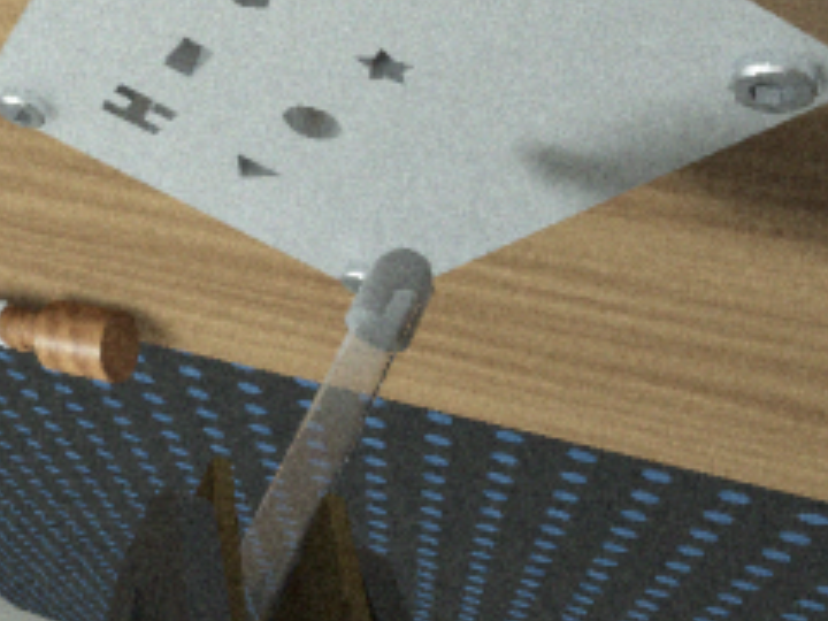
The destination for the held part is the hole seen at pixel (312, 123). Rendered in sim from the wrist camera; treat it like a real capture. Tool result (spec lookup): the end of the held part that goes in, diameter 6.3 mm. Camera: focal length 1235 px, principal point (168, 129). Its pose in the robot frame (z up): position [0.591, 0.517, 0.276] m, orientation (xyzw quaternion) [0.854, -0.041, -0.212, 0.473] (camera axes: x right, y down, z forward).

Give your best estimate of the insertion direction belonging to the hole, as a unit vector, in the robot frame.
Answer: [0.00, 0.00, -1.00]

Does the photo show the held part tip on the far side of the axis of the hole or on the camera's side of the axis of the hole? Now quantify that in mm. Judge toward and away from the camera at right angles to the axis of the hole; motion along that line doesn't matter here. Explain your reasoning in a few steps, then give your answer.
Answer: Tip at (410, 261), hole at (312, 123)
Gap along the axis ≈ 16.7 mm
Pushed straight in, it lands at (449, 118)
Its miss has a component of 42.9 px towards the camera
Scale that way ≈ 4.9 px/mm
Offset = 42.9 / 4.9 = 8.8 mm
Answer: camera's side, 8.8 mm

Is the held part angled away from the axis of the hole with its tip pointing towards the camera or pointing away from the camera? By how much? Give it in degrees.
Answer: away, 7°

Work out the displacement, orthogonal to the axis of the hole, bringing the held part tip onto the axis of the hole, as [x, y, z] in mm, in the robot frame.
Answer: [-15.4, -4.5, 0.0]

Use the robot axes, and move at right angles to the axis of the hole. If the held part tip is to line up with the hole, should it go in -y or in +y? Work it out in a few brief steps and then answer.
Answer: Move right ≈ -13.5 mm, along [0.96, -0.29, 0.00]
Move away from the camera ≈ 8.8 mm, along [-0.29, -0.96, 0.00]
y: -13.5 × -0.29 + 8.8 × -0.96 = -4.5 mm
Answer: -y

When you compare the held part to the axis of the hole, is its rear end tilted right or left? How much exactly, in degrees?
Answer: left, 9°

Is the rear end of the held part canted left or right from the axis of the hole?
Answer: left

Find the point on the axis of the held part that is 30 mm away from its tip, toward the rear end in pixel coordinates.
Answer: (276, 538)

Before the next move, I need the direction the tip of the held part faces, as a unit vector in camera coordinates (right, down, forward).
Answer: [0.47, -0.70, 0.53]

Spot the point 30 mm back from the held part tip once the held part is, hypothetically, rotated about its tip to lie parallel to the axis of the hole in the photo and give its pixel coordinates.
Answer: (327, 573)
